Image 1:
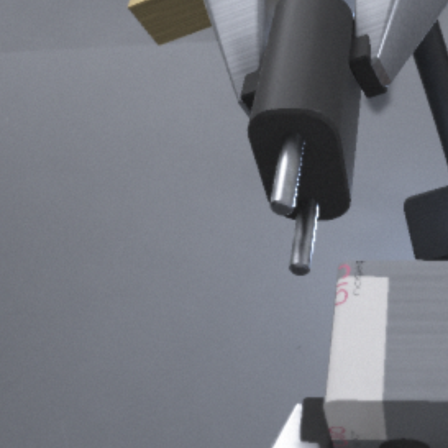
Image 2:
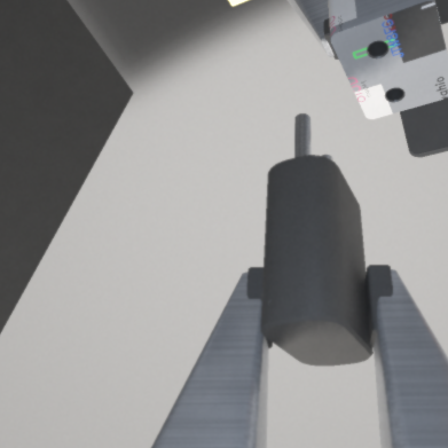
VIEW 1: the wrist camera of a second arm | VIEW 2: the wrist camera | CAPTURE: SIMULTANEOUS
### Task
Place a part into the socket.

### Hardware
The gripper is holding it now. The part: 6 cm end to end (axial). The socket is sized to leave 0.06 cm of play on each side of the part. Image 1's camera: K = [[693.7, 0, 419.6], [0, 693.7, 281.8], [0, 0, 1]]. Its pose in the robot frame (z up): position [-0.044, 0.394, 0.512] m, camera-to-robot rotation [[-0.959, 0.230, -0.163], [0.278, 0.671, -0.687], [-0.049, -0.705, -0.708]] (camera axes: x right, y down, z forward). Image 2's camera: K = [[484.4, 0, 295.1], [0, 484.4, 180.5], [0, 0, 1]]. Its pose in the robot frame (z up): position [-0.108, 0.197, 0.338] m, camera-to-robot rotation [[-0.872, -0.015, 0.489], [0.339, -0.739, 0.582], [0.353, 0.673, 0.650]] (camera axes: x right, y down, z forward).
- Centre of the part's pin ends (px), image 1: (290, 242)
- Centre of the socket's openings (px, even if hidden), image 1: (408, 318)
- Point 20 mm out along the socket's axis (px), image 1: (410, 232)
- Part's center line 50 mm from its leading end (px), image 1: (316, 76)
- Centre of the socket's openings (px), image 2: (386, 73)
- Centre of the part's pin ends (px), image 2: (314, 138)
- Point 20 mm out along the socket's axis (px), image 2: (394, 123)
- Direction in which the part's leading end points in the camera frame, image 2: [0.00, -0.81, 0.59]
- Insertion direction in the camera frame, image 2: [0.00, -0.81, 0.59]
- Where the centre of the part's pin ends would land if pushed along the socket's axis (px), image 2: (313, 96)
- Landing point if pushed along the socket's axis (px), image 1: (279, 318)
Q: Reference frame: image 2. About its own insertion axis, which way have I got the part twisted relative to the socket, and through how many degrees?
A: Clockwise, through 2 degrees.
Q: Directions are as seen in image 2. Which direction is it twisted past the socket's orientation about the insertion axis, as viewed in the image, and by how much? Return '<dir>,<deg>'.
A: clockwise,2
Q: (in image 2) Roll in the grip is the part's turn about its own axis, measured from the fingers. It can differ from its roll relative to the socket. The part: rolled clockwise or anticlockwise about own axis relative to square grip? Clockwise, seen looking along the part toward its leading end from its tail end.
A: Anticlockwise
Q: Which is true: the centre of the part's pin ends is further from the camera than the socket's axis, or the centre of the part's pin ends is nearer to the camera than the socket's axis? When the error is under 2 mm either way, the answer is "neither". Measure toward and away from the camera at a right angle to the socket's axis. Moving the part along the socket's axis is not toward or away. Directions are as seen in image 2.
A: Further
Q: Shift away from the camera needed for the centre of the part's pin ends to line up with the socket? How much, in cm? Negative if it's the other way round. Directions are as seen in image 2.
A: -0.58
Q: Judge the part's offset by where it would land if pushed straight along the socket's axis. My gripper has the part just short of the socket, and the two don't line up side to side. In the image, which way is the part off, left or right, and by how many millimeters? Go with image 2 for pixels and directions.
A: Left, 22.4 mm
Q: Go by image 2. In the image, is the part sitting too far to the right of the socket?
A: No
